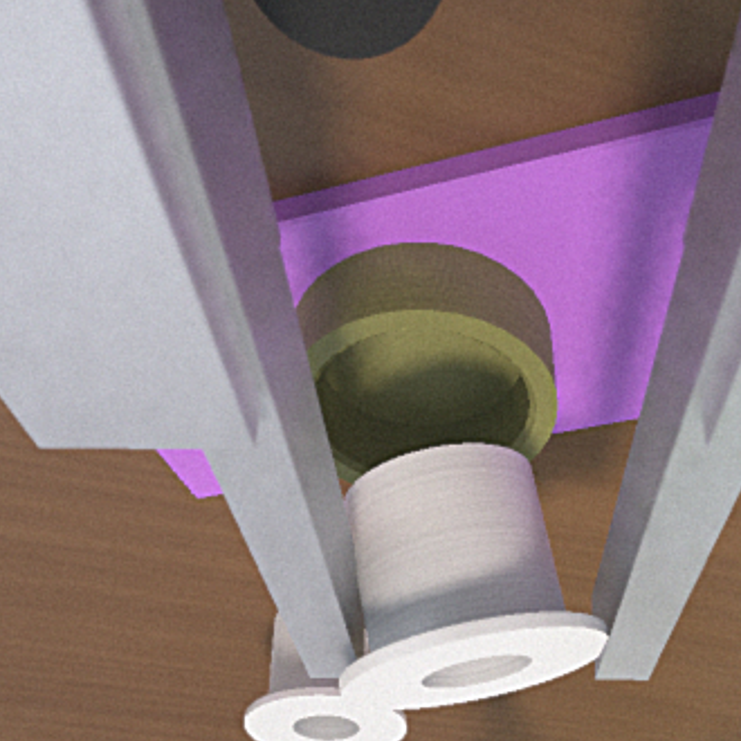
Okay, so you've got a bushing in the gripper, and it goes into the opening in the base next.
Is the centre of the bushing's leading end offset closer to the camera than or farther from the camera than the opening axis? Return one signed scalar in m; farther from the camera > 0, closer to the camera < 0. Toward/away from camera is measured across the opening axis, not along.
0.0042

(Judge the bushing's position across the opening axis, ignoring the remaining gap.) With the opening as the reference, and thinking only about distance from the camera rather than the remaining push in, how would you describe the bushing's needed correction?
Closer to the camera

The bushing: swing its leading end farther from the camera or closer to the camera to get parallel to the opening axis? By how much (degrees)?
12 degrees farther

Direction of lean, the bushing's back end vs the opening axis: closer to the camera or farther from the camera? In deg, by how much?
12 degrees farther

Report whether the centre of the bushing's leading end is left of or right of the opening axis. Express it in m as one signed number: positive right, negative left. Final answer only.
0.0024

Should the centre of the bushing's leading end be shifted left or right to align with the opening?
Left

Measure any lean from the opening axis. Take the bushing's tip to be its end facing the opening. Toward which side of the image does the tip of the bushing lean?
Left

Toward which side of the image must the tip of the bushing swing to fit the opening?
Right
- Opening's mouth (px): (421, 415)
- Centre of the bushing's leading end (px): (438, 491)
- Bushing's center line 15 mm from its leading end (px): (458, 585)
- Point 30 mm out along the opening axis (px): (422, 587)
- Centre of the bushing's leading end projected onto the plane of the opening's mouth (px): (437, 434)
